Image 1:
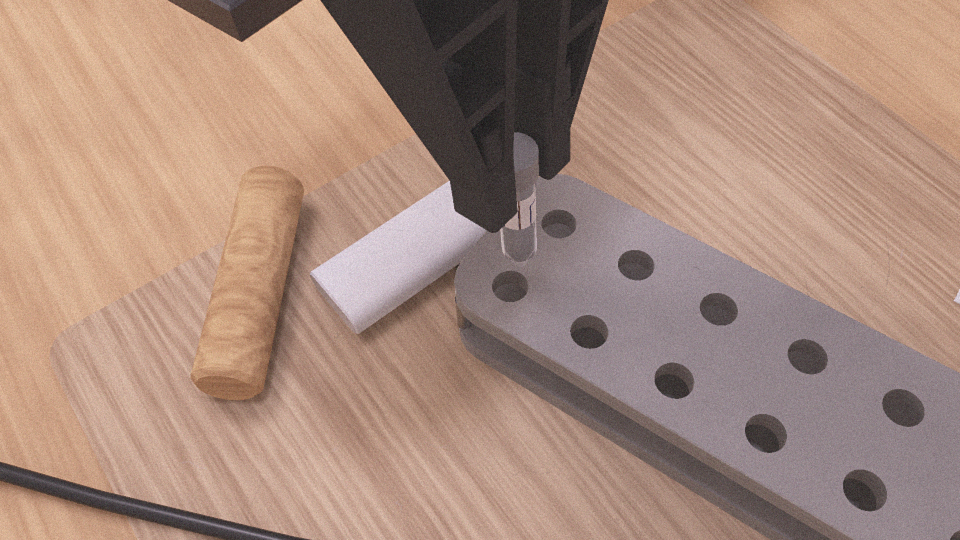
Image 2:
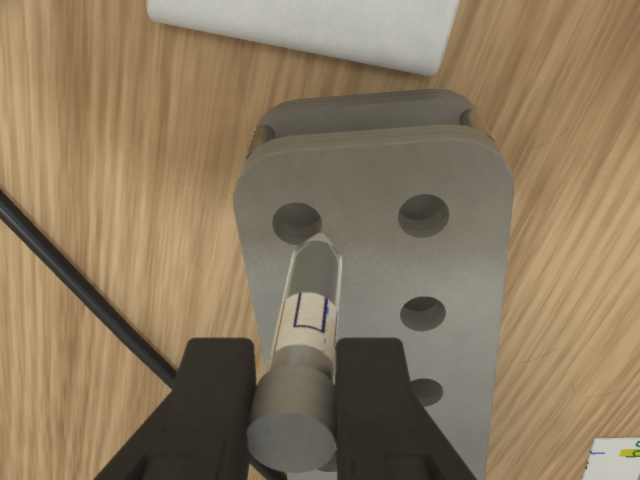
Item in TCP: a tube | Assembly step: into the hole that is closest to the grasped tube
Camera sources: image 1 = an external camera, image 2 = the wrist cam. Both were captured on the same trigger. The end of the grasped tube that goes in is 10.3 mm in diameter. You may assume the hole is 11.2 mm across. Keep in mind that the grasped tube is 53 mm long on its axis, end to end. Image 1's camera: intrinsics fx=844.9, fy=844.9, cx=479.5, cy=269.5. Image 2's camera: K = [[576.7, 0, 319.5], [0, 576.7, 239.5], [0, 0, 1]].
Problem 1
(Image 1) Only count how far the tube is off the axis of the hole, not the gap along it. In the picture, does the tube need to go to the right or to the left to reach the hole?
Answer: It needs to go to the left.
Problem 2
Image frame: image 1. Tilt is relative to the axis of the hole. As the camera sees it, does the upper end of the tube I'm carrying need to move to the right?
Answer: Yes
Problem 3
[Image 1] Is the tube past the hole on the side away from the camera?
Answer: Yes
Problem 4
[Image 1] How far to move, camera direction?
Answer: 4 mm toward the camera.
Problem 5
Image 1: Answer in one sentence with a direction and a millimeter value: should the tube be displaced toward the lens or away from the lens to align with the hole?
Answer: It should be displaced 4 mm toward the lens.
